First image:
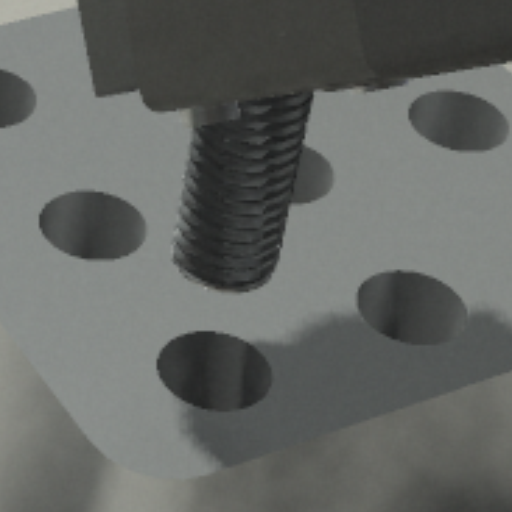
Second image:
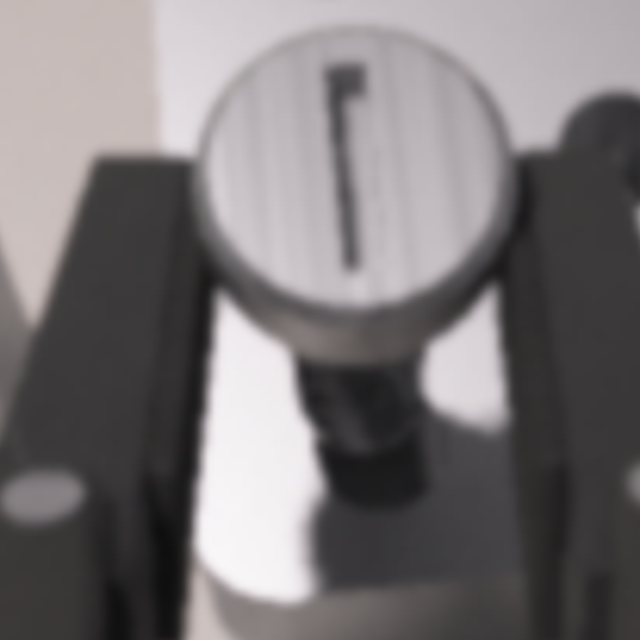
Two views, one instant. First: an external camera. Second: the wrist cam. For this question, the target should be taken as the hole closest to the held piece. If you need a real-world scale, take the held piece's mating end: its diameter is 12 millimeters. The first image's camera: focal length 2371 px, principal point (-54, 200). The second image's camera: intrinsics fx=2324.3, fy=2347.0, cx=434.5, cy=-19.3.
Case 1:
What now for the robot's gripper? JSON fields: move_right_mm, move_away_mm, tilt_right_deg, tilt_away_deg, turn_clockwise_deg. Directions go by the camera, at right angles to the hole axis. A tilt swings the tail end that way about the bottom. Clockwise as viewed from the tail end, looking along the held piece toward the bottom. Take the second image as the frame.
{"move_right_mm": 1.9, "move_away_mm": 0.2, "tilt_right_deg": 0, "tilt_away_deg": 0, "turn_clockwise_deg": 0}
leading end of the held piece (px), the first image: (223, 260)
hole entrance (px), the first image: (214, 370)
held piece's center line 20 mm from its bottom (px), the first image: (251, 117)
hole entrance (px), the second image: (379, 443)
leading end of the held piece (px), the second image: (359, 390)
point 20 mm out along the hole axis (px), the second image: (380, 379)
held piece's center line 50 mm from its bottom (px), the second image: (354, 178)
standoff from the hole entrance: 17 mm
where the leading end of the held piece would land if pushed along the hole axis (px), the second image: (360, 445)
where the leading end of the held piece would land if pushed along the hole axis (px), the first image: (200, 374)
